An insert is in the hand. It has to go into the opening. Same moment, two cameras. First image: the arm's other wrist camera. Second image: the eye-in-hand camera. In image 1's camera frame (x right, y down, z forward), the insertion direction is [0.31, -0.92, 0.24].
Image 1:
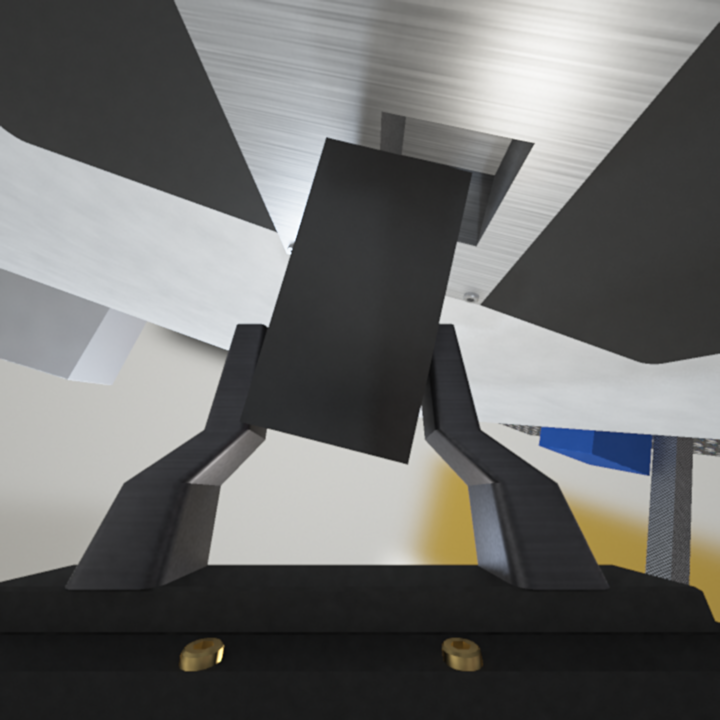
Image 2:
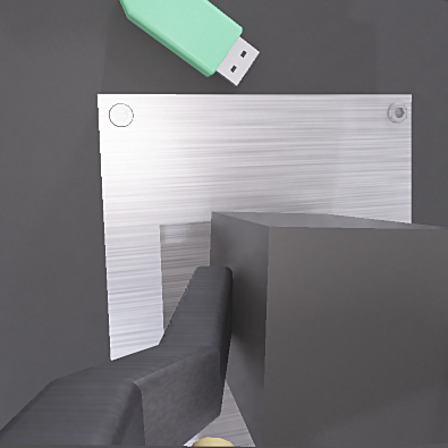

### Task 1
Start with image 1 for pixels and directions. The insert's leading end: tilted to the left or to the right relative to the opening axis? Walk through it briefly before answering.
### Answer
Leading end at [389, 205]
50 mm back along its center line: [345, 374]
If it were straight, that would be at [331, 367]
The difference has a component of 14.4 px to the right
At about 3.95 px/mm, that's 14.4 / 3.95 = 3.6 mm
Its rear end leans asin(3.6 / 50) = 4° that way, so its leading end points to the left
Answer: left

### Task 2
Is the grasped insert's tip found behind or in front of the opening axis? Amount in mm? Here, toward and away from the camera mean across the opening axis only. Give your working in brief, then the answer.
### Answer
Image 1: leading end at [389, 205], opening at [437, 191]
Image 2: leading end at [270, 273], opening at [223, 279]
Let g be the gap along the axis, d the offset away from image 1's camera, and s the offset to the right in image 1
s ≈ -11.7 mm
In image 1 it looks 6.0 mm out along the axis: 0.69 g + 0.73 d + 0.07 s = 6.0
In image 2 it looks 7.0 mm out along the axis: 0.35 g - 0.7 d - 0.63 s = 7.0
Solving: g = 6.1 mm, d = 3.6 mm
Answer: behind, 3.6 mm

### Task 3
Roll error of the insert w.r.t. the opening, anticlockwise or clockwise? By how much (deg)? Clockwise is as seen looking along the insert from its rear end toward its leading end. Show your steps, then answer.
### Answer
Across its leading end, its midline runs from [331, 191] to [447, 219]
Matched to the opening, that would run from [332, 194] to [449, 216]
So it's rolled about 5° clockwise
Answer: clockwise, 5°

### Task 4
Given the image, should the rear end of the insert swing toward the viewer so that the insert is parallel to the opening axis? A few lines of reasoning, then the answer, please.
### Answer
If it were straight, the insert would be seen about 47° from end-on
It's seen about 53° from end-on
Its rear end leans 53 - 47 = 6° away from the viewer, so its leading end points toward the viewer
Answer: yes

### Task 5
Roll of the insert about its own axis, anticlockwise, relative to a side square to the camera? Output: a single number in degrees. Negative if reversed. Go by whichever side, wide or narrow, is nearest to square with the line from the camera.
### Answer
3

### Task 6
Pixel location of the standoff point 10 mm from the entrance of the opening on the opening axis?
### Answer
[428, 220]

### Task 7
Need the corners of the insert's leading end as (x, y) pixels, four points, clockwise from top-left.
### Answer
[326, 136], [472, 172], [431, 250], [335, 226]

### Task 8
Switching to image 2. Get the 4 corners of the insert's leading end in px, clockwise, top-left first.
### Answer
[211, 211], [329, 214], [325, 333], [206, 337]

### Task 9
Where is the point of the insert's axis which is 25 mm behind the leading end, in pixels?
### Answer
[296, 290]

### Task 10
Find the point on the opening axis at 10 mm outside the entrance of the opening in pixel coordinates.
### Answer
[231, 290]

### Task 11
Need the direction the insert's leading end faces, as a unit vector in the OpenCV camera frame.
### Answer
[-0.24, 0.03, 0.97]

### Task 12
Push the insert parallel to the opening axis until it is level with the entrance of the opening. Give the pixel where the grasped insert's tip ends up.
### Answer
[263, 268]

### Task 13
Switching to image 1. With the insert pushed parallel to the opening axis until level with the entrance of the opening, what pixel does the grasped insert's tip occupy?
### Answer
[395, 188]

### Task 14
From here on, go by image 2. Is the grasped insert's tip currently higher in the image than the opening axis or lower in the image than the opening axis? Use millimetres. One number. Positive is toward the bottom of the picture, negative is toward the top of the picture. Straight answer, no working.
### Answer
-2.4

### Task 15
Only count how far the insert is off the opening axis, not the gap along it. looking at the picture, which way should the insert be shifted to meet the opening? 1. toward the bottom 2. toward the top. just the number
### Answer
1

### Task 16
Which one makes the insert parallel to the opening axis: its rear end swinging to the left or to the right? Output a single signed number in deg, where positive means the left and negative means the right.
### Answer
-4

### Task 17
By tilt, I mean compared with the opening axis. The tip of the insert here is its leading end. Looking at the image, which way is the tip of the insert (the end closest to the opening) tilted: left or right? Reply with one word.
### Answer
right
